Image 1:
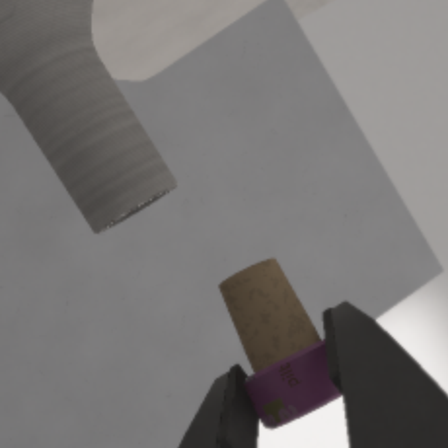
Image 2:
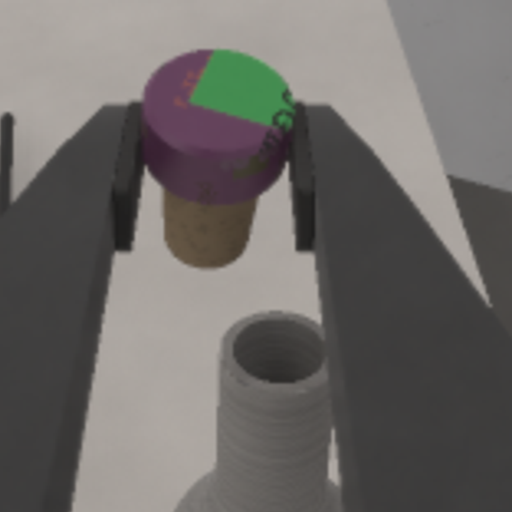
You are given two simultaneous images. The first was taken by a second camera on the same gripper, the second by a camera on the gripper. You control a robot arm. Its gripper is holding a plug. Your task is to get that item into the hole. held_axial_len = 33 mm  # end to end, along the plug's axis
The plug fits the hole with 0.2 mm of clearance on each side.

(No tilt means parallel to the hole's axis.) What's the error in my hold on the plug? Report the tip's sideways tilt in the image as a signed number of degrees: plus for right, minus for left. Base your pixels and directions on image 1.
6°
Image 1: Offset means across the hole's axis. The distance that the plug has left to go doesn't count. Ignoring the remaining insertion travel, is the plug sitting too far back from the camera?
No.
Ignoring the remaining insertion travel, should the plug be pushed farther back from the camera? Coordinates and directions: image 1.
Yes.
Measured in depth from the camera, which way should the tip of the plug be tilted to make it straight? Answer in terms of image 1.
Toward the camera
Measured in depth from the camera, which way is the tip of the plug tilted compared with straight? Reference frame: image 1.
Away from the camera
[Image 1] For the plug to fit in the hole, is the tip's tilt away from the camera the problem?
Yes
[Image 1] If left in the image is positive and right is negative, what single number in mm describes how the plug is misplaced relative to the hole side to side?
-13 mm
